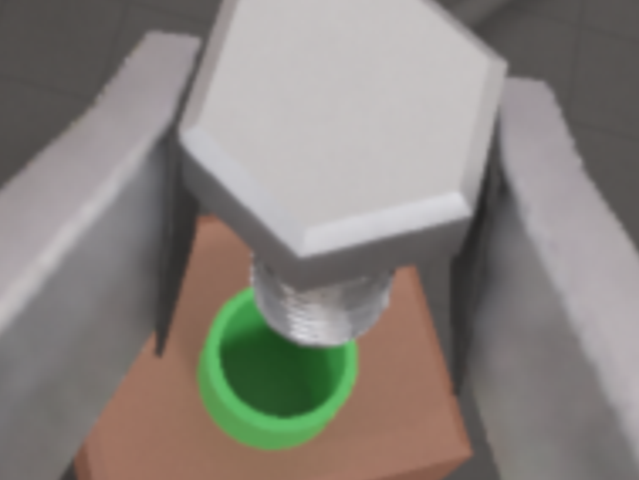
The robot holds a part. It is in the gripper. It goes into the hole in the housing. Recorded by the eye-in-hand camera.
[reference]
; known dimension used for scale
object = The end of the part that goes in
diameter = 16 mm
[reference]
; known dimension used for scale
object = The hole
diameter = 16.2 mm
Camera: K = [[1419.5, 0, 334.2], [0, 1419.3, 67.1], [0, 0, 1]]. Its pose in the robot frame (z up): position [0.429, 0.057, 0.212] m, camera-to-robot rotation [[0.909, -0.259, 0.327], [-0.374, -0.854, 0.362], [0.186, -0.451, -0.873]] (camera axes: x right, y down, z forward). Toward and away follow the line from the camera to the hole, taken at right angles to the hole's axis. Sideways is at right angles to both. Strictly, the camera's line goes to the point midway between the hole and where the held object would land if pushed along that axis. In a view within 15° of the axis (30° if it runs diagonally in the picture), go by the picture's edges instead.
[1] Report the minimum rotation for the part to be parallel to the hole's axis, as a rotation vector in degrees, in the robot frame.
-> [4, 7, 0]
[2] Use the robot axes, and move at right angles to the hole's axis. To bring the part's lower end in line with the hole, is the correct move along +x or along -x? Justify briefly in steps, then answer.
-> Move right ≈ 0.3 mm, along [0.65, -0.76, 0.00]
Move to the far side ≈ -2.0 mm, along [0.76, 0.65, 0.00]
x: 0.3 × 0.65 + -2.0 × 0.76 = -1.3 mm
Final answer: -x
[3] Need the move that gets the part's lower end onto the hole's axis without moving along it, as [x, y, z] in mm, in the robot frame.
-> [-1.4, -1.5, 0.0]
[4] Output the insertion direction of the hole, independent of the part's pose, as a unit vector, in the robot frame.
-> [0.00, 0.00, -1.00]
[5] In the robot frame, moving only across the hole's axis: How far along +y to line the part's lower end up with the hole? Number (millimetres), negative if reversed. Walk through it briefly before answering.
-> Move right ≈ 0.3 mm, along [0.65, -0.76, 0.00]
Move to the far side ≈ -2.0 mm, along [0.76, 0.65, 0.00]
y: 0.3 × -0.76 + -2.0 × 0.65 = -1.5 mm
Final answer: -1.5
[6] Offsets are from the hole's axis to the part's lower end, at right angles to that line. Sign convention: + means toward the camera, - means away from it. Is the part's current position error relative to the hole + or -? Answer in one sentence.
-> The error is -.
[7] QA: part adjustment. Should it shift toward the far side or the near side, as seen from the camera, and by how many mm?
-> Near side, 2.0 mm
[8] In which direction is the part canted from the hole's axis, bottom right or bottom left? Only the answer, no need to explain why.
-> Right
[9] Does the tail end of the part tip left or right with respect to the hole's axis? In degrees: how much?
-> 7° left
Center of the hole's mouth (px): (283, 353)
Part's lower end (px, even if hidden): (321, 280)
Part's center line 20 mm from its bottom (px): (330, 212)
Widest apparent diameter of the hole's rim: 130 px
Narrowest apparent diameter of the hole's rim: 124 px
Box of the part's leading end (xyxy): [256, 220, 385, 343]
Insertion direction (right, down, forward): [-0.19, 0.45, 0.87]
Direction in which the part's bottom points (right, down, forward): [-0.05, 0.47, 0.88]
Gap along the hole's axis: 22.9 mm
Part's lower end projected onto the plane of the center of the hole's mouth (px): (288, 339)
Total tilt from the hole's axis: 8°
